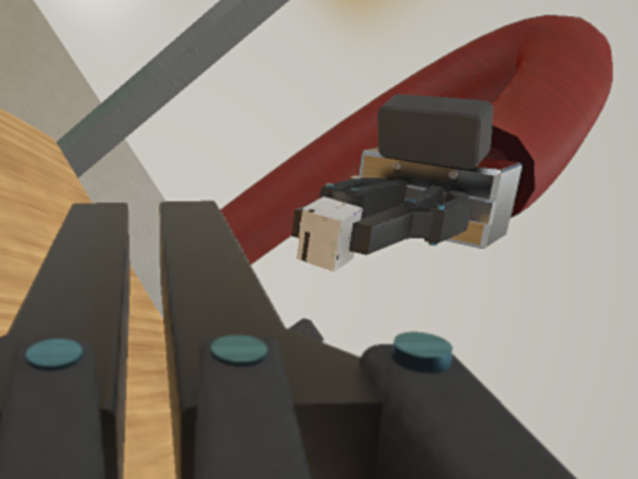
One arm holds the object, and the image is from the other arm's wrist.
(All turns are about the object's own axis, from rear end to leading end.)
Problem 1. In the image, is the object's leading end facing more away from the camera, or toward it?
Toward

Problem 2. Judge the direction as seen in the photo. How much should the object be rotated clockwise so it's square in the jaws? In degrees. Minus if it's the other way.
-5

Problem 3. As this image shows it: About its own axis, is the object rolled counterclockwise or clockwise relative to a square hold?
Clockwise

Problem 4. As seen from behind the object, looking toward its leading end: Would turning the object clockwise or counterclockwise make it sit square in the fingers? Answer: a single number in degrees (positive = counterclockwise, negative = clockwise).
-5
